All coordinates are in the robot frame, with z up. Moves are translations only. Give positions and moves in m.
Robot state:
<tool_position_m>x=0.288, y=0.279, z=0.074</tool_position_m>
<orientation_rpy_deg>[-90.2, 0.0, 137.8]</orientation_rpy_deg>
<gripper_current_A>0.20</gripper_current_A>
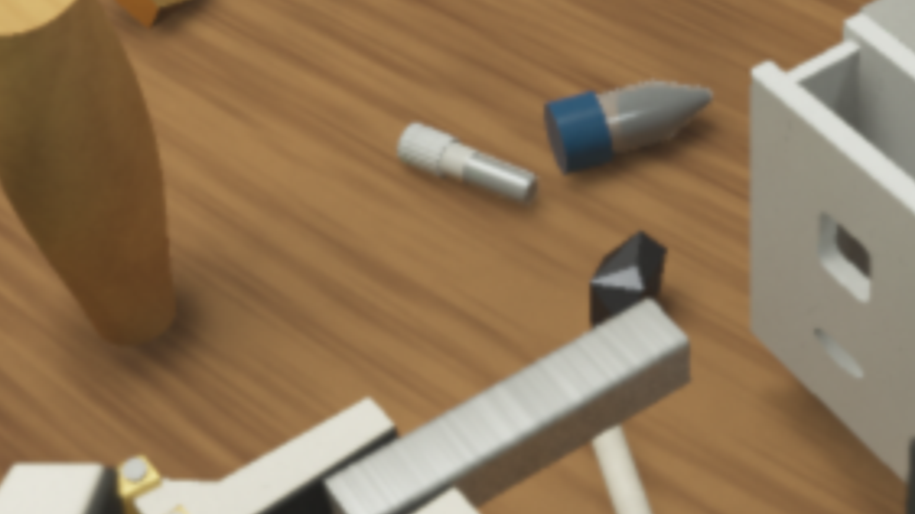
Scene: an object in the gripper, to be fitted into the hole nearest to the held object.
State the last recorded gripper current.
0.20 A
